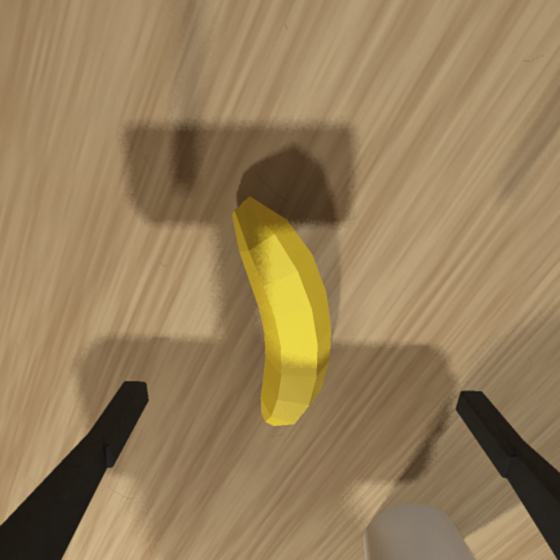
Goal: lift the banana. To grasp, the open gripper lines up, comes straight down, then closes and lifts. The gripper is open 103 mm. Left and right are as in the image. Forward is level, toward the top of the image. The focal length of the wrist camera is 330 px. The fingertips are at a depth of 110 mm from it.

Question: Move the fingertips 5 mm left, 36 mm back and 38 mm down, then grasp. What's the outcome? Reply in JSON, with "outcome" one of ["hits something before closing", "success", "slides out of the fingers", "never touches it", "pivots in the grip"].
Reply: {"outcome": "success"}

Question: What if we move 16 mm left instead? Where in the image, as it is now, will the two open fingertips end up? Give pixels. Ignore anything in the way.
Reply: (99, 391) and (408, 399)

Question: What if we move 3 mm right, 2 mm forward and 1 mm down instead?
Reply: (157, 385) and (465, 393)

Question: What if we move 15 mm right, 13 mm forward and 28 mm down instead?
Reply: (208, 317) and (465, 325)
